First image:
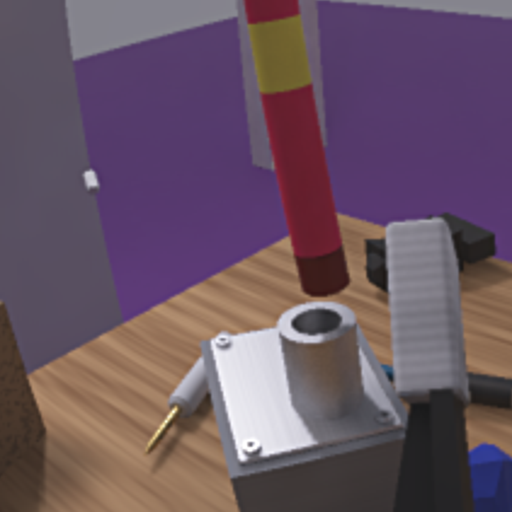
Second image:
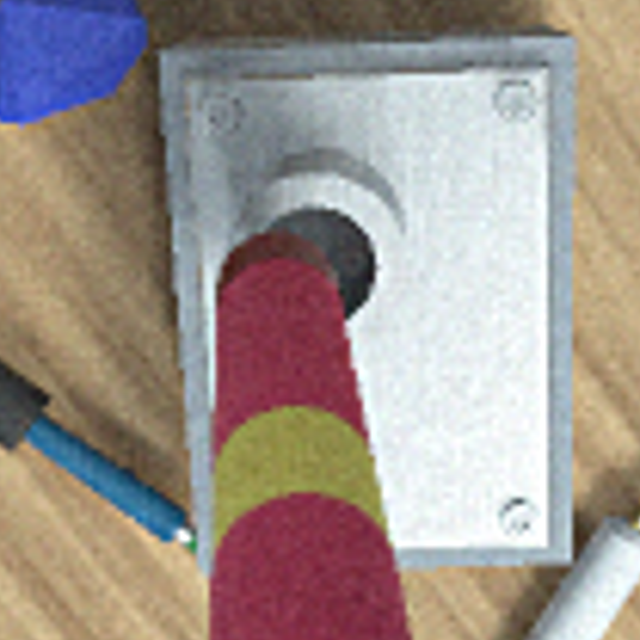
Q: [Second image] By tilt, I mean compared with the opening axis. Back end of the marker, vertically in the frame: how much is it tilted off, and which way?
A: 6°, down
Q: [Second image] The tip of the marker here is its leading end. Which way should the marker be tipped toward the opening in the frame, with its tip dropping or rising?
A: dropping
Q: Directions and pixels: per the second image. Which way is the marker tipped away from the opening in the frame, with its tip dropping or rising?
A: rising
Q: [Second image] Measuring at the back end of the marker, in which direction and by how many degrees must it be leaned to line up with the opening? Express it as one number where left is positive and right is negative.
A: +5°
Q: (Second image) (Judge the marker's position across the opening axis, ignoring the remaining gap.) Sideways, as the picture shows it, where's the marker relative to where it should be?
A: Too far left
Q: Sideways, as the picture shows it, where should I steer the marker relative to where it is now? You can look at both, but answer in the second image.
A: Further right
